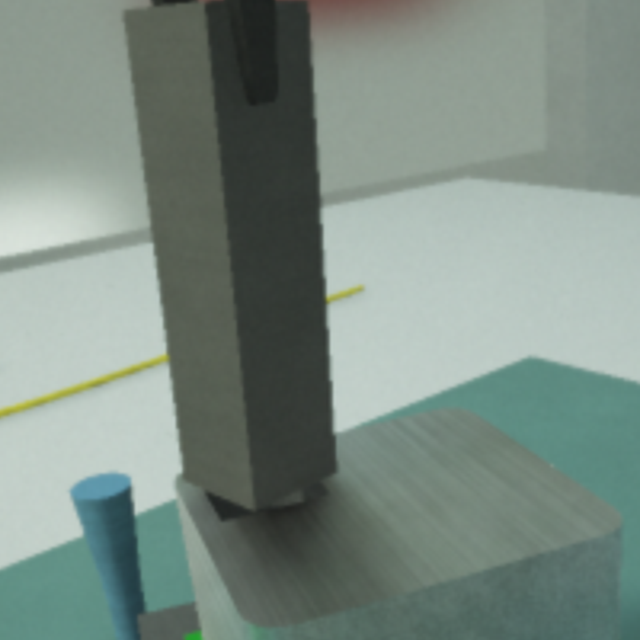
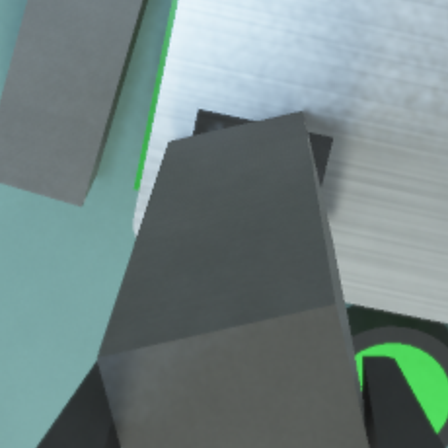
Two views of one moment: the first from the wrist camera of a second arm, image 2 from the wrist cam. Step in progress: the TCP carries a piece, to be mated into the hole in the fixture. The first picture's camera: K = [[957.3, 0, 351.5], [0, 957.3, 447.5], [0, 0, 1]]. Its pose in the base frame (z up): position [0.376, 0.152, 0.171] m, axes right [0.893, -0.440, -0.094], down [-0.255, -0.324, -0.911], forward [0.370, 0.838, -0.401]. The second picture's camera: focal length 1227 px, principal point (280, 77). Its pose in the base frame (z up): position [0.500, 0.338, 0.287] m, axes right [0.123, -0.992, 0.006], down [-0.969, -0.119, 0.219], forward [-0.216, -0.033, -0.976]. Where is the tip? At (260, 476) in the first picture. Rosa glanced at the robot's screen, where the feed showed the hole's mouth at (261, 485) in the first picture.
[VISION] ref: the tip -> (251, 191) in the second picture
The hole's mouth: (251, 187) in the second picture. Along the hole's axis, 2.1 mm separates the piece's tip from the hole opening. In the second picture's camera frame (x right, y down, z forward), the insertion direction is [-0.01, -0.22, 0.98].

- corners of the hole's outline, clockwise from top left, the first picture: (196, 477), (297, 454), (331, 494), (221, 521)
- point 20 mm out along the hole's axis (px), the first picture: (249, 400)
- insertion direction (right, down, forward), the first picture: [0.09, 0.91, 0.40]
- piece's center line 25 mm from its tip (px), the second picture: (249, 234)
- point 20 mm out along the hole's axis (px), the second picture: (249, 226)
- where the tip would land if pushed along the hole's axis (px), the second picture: (251, 187)
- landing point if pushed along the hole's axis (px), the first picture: (261, 485)
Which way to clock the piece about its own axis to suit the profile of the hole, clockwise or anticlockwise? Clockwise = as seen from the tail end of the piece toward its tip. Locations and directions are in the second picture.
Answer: clockwise
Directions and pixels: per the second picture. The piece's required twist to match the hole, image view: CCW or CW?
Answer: CW
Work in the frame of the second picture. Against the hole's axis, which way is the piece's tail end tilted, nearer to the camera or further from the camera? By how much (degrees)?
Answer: nearer, 3°
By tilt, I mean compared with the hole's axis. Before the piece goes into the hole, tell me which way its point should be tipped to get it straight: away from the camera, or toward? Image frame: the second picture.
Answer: Toward
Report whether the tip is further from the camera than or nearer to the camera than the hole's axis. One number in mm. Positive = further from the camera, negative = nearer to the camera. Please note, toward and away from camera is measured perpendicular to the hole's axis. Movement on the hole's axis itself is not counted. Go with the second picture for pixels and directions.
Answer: 0
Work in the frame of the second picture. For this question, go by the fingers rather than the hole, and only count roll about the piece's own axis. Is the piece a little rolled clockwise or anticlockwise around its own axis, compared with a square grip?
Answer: anticlockwise
